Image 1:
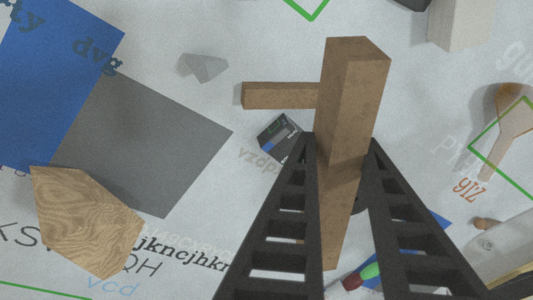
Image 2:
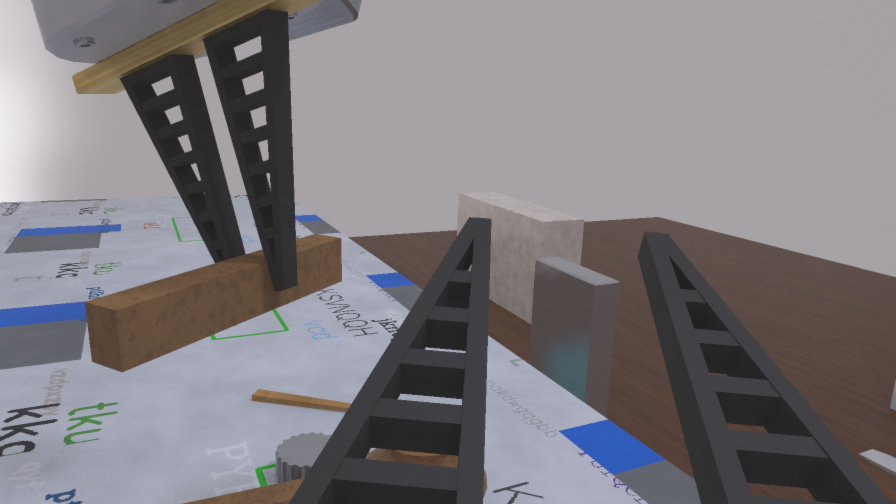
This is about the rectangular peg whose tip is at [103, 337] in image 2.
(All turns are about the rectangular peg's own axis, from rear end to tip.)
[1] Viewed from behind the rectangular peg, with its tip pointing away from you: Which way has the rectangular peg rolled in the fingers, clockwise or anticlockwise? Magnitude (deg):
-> 17° anticlockwise
